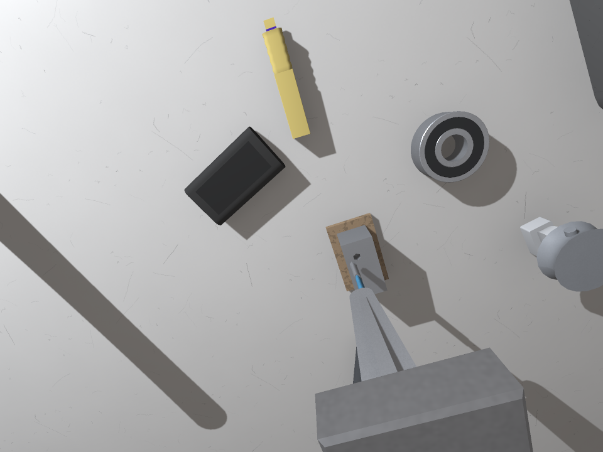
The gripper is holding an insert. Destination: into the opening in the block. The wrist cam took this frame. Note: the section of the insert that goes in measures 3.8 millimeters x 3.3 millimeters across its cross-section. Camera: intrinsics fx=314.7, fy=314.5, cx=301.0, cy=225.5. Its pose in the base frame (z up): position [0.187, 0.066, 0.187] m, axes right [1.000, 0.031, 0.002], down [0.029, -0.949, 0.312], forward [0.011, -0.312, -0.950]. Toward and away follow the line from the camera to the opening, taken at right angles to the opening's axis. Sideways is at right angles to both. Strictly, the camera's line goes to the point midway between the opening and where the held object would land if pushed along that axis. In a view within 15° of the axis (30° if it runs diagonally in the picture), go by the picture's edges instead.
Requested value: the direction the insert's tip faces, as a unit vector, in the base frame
[0.00, 0.00, -1.00]
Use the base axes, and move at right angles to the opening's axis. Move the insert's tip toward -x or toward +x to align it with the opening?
+x
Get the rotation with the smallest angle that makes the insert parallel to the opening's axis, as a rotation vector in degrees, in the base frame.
[0, 0, 0]
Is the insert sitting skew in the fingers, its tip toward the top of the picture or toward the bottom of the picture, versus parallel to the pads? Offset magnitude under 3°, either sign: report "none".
none
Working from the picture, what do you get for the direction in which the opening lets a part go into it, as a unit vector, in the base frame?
[0.00, 0.00, -1.00]
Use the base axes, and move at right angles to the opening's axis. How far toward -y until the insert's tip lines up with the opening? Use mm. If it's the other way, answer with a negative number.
-2.6
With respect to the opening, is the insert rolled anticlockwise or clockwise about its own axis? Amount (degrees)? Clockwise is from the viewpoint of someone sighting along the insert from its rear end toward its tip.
Unclear from this view: probably between 18.0° clockwise and 21.0° anticlockwise. I'd look again from closer, or from another side.
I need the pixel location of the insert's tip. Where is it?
(352,264)
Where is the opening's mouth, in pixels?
(357,256)
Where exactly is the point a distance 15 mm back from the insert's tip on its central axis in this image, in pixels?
(357,276)
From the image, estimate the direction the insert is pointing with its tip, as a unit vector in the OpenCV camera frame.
[0.00, -0.31, 0.95]
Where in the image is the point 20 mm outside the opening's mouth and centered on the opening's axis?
(363,272)
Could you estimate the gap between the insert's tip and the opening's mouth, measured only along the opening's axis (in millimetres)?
4.0
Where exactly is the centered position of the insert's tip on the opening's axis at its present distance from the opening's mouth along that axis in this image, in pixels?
(358,259)
